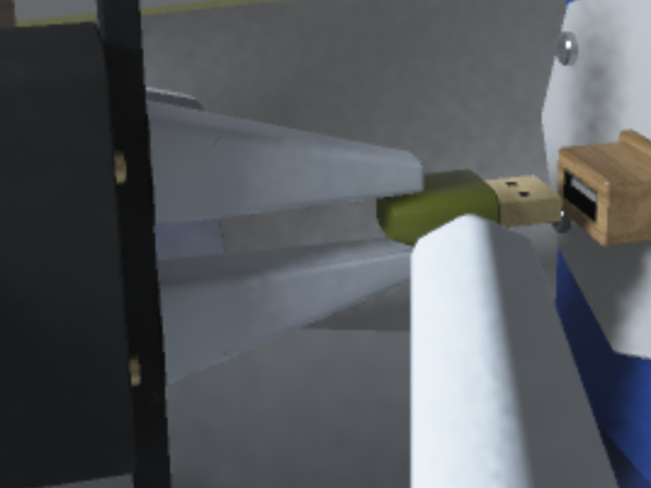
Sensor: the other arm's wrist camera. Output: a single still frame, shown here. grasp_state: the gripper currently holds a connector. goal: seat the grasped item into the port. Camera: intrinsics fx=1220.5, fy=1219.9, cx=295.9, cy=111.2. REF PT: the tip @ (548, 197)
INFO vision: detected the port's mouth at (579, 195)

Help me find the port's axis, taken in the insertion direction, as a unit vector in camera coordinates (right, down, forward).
[0.98, -0.09, 0.20]
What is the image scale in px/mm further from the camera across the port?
2.4
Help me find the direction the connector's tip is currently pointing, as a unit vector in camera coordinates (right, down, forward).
[0.98, -0.09, 0.20]
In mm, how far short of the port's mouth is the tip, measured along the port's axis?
6.0 mm
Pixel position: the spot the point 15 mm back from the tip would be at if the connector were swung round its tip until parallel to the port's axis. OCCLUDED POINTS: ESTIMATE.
(467, 206)
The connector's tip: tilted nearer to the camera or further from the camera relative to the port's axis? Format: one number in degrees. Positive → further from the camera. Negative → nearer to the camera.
0
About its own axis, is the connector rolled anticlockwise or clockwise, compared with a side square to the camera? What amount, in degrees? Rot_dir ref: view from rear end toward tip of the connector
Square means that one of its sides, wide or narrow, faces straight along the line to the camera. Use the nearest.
22° clockwise
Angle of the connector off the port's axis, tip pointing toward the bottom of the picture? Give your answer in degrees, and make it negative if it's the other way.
0
